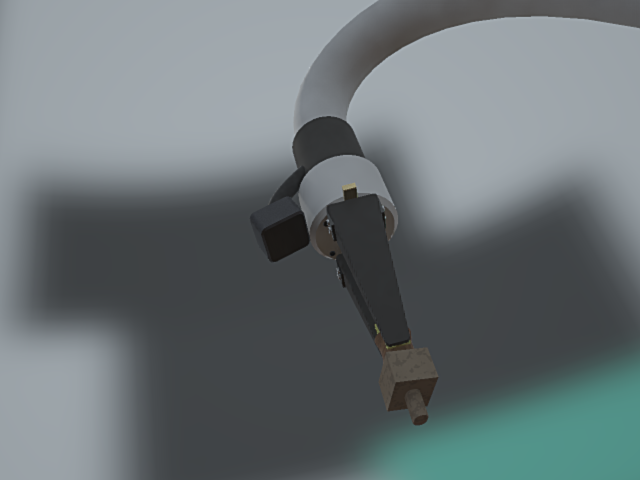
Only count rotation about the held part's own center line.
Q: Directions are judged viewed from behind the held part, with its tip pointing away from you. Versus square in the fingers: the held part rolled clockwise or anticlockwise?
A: Anticlockwise
